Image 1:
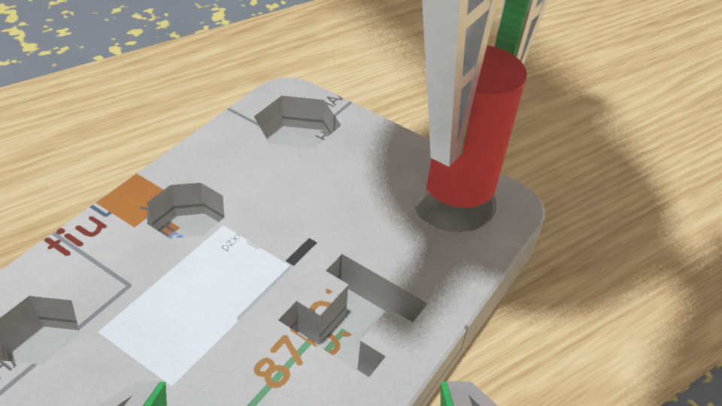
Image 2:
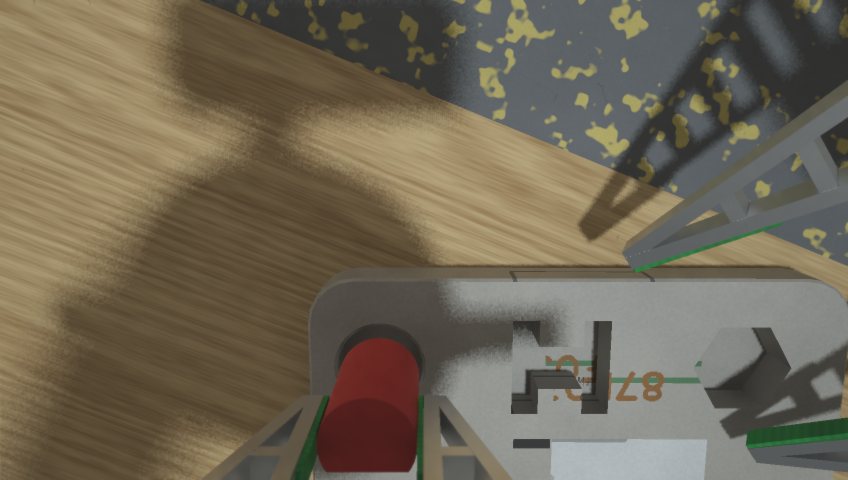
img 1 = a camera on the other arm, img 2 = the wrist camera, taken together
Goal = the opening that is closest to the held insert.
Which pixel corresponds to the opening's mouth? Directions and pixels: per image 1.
(452, 199)
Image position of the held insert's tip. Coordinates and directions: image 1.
(459, 180)
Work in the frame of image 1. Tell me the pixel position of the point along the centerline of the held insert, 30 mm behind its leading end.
(479, 91)
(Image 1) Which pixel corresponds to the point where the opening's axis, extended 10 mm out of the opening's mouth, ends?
(458, 173)
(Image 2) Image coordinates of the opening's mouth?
(380, 367)
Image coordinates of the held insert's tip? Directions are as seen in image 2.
(379, 375)
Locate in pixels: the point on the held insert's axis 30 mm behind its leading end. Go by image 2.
(369, 430)
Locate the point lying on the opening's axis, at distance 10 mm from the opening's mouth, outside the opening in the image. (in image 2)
(377, 382)
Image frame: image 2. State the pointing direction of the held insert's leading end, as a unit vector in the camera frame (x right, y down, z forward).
[0.00, -0.17, 0.99]
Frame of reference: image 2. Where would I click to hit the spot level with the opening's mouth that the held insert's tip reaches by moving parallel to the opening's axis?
(381, 364)
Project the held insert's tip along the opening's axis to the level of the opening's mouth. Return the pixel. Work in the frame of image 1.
(454, 202)
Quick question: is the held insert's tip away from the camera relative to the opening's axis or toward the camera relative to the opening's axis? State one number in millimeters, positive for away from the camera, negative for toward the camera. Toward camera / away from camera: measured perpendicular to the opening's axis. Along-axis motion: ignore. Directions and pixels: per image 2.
-1.0
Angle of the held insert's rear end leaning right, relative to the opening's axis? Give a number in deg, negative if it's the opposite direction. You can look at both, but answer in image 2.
0
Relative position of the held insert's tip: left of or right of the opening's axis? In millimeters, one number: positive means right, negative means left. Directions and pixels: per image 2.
+0.3
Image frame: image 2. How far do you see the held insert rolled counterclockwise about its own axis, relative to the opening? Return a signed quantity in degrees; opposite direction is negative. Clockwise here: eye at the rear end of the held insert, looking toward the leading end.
0
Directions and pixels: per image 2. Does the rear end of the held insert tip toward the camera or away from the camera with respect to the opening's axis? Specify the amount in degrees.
0 degrees
